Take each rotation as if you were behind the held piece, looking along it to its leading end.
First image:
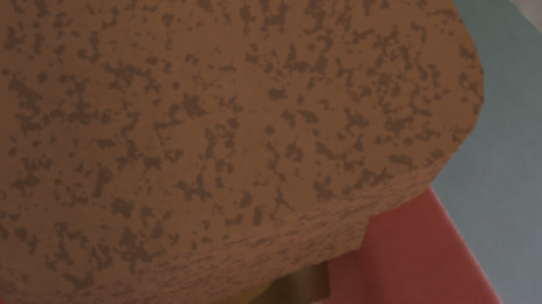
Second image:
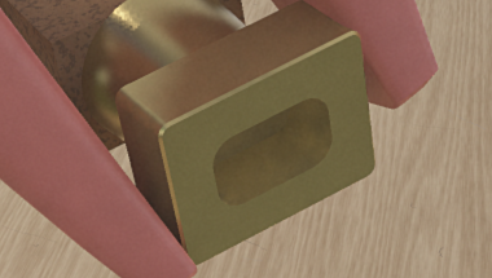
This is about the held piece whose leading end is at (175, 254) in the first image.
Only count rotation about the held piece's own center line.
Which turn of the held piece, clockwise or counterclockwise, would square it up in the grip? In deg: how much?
Clockwise, 17°
